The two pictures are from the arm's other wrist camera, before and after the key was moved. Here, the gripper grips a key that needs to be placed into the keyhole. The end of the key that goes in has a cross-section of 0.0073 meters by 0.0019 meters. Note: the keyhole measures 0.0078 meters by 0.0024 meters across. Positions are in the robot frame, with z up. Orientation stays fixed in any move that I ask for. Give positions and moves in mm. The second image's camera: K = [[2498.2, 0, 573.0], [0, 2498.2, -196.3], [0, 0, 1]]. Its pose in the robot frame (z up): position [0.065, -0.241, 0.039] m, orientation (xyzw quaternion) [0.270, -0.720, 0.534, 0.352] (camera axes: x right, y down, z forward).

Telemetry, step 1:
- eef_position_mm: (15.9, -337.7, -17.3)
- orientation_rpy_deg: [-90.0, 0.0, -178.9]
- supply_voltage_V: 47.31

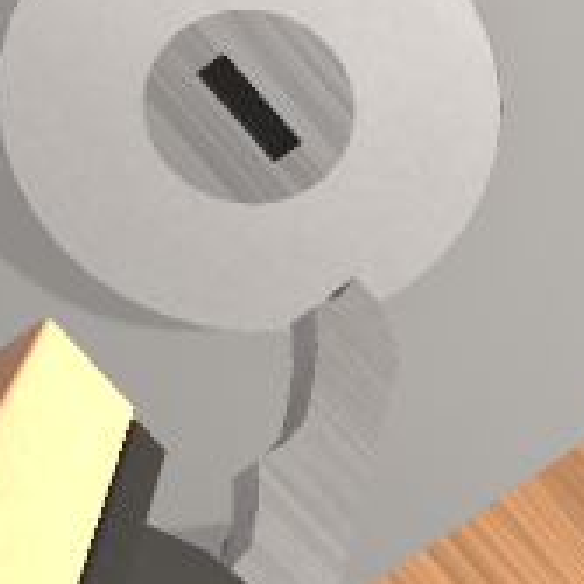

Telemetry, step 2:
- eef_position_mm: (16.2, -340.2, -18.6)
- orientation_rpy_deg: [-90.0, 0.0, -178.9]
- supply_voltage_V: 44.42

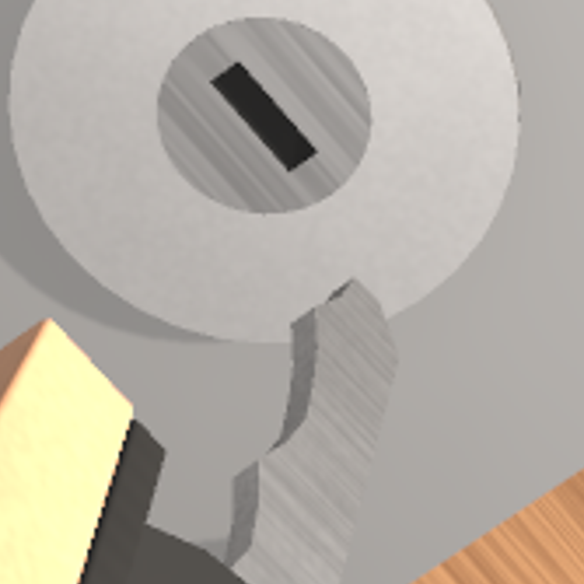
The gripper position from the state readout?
(16.2, -340.2, -18.6)
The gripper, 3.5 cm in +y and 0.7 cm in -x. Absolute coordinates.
(9.2, -305.2, -18.6)
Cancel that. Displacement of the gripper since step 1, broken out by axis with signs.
(0.3, -2.5, -1.3)
